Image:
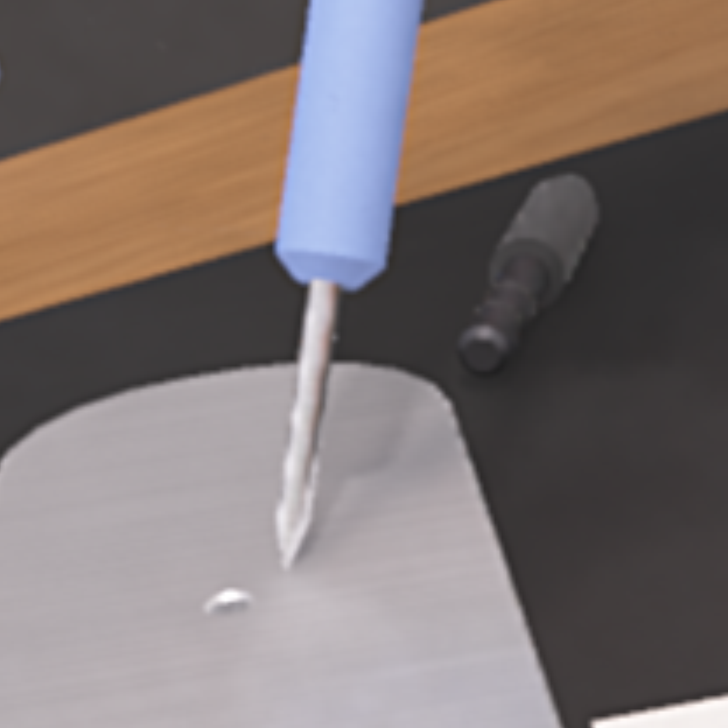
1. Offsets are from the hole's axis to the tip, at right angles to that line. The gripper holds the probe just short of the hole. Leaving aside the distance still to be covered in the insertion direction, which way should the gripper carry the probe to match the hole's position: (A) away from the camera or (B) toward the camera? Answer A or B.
B
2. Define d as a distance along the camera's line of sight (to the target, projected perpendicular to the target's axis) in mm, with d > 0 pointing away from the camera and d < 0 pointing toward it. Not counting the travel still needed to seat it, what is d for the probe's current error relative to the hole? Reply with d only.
4.8
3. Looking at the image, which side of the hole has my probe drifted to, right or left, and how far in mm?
Right, 5.2 mm
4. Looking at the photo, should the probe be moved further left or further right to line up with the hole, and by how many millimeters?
Further left, 5.2 mm
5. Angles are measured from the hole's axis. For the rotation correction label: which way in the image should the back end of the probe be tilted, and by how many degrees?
Left, 18°
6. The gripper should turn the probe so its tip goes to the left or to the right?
So the tip goes to the right.
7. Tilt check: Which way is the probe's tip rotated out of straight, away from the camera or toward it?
The tip is rotated 22° toward the camera.
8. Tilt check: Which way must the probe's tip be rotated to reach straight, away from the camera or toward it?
The tip must be rotated 22° away from the camera.
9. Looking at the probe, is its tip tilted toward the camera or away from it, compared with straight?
toward
